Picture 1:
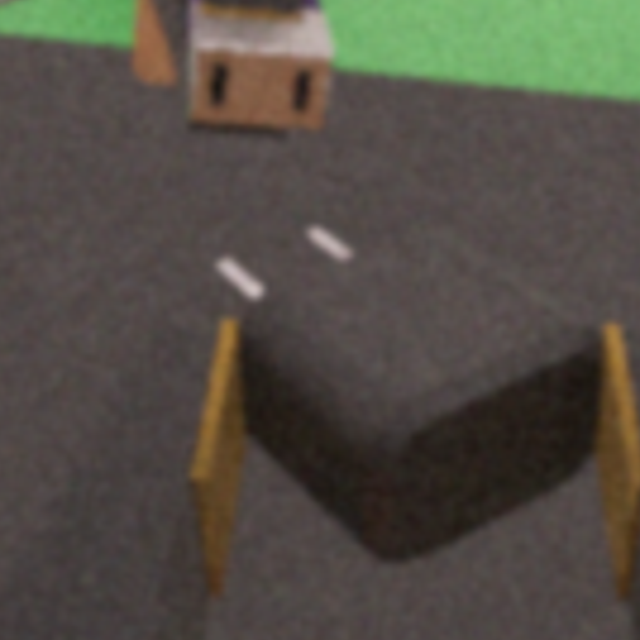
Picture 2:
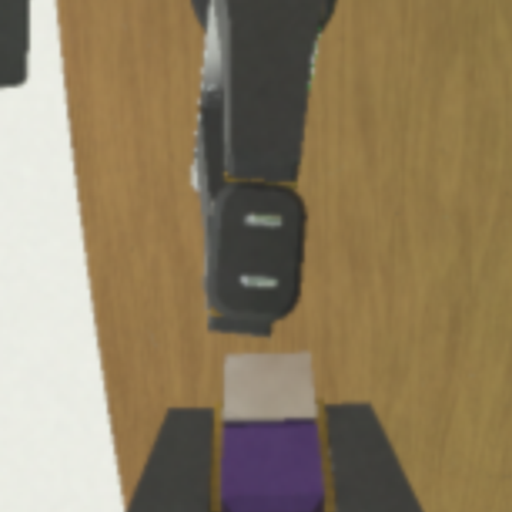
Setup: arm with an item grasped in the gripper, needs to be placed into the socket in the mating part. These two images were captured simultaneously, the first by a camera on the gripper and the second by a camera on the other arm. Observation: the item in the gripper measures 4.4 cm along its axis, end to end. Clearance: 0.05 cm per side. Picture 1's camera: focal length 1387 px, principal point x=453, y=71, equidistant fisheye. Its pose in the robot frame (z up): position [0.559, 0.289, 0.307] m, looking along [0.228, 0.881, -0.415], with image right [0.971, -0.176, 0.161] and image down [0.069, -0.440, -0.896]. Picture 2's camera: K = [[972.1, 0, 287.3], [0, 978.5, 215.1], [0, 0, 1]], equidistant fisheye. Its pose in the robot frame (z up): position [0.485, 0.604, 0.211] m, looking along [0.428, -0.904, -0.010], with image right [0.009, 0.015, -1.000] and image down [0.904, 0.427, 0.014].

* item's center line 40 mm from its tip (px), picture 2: x=249, y=251
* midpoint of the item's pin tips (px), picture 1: x=267, y=267
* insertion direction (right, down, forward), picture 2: [0.03, 0.43, -0.90]
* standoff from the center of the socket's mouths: 50.2 mm
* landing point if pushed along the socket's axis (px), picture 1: x=247, y=86
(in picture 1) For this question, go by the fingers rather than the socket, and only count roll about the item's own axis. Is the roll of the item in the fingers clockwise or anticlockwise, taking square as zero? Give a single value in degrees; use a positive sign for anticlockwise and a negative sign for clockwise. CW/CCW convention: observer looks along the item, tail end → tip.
0
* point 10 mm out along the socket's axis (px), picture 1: x=264, y=118
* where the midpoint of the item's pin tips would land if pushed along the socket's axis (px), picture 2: x=268, y=396
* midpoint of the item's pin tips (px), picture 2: x=264, y=250
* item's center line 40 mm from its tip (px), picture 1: x=477, y=435
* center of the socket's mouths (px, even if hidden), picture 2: x=269, y=407
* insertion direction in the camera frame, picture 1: [-0.18, -0.42, 0.89]
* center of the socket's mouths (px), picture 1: x=260, y=88
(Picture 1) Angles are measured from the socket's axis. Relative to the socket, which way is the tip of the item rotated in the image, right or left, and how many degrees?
Left, 28 degrees
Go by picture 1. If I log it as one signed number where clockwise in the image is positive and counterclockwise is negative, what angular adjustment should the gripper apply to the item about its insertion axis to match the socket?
8°
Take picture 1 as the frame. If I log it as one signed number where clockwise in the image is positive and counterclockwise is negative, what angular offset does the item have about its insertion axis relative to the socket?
-8°
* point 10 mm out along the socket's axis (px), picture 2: x=268, y=371
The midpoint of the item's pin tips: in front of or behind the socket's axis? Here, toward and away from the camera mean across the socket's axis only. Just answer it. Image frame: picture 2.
in front
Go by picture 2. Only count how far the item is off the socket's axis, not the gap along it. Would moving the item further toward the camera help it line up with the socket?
No
